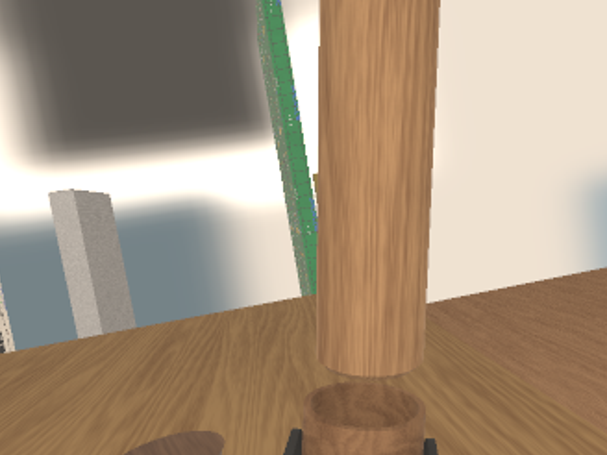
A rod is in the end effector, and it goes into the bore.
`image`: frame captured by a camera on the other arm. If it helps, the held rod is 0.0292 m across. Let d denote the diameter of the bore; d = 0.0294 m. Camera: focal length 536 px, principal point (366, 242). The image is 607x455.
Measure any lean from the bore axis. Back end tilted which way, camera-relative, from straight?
Toward the camera.
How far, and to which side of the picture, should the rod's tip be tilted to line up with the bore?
2° to the left
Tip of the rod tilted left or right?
Right
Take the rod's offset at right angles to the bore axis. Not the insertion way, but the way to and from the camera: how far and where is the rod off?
2.0 mm too far from the camera
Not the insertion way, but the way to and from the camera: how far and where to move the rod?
2.0 mm closer to the camera
